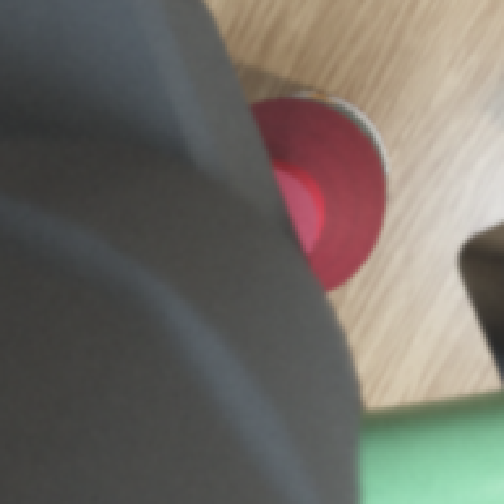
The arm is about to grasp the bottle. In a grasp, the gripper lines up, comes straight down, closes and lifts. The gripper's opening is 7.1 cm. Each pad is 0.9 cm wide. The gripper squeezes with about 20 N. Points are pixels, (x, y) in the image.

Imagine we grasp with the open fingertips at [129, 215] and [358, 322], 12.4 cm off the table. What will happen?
It slips out as the fingers close.
